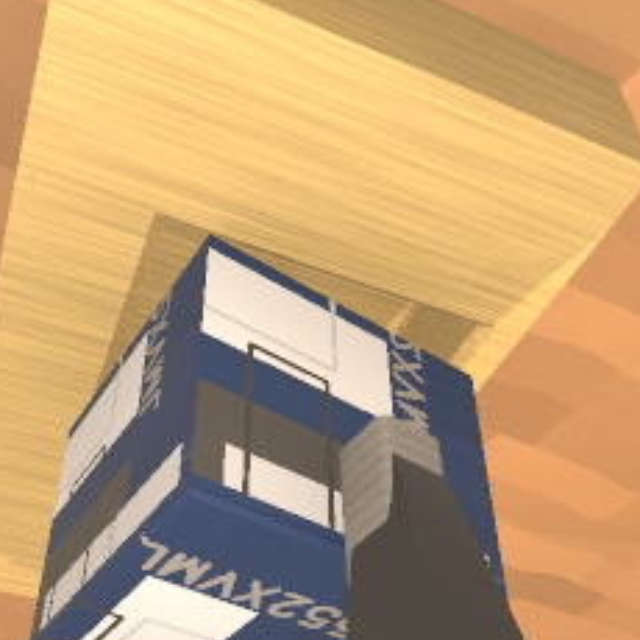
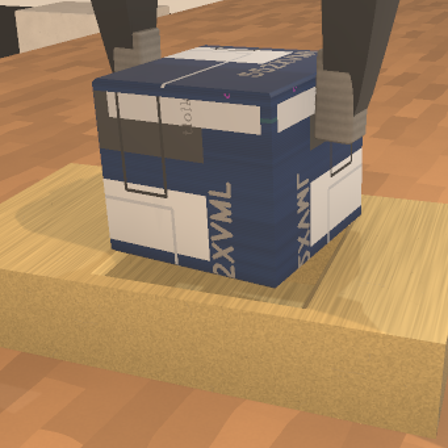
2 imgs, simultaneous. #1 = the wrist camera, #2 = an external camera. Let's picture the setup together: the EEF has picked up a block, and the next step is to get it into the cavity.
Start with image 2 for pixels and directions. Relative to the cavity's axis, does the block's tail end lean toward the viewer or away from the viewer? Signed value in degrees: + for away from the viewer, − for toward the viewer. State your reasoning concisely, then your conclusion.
If it were straight, the block would be seen about 66° from end-on
It's seen about 67° from end-on
Its tail end leans 67 - 66 = 1° away from the viewer, so its leading end points toward the viewer
Final answer: 1
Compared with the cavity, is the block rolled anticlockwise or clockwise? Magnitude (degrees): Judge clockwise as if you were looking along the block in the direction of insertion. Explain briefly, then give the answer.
Across its leading end, its midline runs from (169, 219) to (320, 249)
Matched to the cavity, that would run from (160, 225) to (326, 242)
So it's rolled about 11° clockwise
Final answer: Clockwise, 11 deg
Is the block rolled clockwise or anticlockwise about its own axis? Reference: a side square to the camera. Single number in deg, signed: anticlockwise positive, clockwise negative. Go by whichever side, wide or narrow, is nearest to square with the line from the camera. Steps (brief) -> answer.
Across its leading end, its midline runs from (169, 219) to (320, 249)
Square to the camera, that would run from (152, 237) to (328, 229)
So it's rolled about 32° clockwise
Final answer: -32
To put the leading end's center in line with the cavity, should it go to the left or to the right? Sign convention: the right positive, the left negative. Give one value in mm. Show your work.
Leading end at (240, 233), cavity at (233, 243)
Gap along the axis ≈ 2.7 mm
Pushed straight in, it lands at (240, 242)
Its miss has a component of 7.2 px to the right
Scale that way ≈ 3.59 px/mm
Offset = 7.2 / 3.59 = 2.0 mm
Final answer: -2.0
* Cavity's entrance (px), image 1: (265, 398)
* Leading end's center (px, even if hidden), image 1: (261, 400)
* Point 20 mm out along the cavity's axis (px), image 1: (265, 485)
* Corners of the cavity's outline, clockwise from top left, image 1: (164, 227), (478, 332), (337, 518), (84, 453)
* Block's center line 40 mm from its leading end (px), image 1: (256, 600)
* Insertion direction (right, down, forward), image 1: [0.01, -0.80, 0.60]
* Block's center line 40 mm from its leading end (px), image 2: (233, 91)
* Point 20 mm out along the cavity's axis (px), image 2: (231, 175)
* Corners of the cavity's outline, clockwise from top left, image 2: (100, 271), (183, 199), (349, 219), (300, 303)
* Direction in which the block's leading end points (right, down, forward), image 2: [0.05, 0.93, 0.37]
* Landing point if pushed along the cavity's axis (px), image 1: (262, 389)
